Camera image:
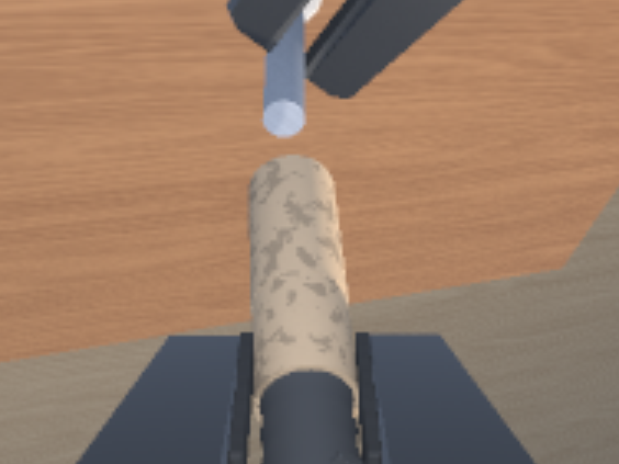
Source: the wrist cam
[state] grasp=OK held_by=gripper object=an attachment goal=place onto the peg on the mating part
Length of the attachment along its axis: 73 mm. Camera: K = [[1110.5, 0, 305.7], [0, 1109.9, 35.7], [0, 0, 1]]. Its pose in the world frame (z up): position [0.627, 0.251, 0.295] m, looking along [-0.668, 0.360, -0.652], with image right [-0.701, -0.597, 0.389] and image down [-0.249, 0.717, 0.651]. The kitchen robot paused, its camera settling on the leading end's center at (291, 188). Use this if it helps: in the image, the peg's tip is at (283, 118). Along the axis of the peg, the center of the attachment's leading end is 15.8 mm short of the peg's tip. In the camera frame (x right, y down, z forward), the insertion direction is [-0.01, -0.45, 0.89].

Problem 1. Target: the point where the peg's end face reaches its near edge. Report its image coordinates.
(283, 100)

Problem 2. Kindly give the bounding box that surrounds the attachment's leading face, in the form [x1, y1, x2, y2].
[248, 153, 334, 222]

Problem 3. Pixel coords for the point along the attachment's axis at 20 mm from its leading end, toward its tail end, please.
(299, 294)

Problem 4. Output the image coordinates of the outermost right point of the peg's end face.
(304, 119)

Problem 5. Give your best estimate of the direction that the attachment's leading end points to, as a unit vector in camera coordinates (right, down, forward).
[-0.06, -0.49, 0.87]

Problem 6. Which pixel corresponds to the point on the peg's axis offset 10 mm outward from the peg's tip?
(282, 157)

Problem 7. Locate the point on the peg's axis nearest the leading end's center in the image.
(282, 182)

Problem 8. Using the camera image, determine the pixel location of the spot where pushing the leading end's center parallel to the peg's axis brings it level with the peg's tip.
(291, 124)

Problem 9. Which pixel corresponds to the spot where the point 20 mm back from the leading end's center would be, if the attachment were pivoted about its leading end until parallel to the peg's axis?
(290, 289)

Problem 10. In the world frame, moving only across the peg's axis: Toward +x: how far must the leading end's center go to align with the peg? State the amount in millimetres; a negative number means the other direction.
1

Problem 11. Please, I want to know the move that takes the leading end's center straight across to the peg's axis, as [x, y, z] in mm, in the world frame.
[1.3, -0.1, -0.7]

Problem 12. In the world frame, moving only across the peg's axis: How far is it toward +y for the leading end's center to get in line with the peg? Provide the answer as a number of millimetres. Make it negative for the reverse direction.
0

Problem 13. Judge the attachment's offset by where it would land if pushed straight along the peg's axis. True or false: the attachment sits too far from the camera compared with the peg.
True

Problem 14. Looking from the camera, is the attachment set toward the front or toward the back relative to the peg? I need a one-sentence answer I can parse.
It is set toward the back.

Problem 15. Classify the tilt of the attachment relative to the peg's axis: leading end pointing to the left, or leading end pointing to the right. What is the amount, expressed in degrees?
3 degrees left

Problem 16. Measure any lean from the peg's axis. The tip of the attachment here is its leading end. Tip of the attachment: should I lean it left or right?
Right.

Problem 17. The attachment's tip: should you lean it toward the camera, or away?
away

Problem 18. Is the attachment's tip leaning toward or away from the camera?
It's leaning toward the camera.

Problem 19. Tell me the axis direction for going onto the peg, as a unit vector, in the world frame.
[-0.48, 0.00, -0.88]
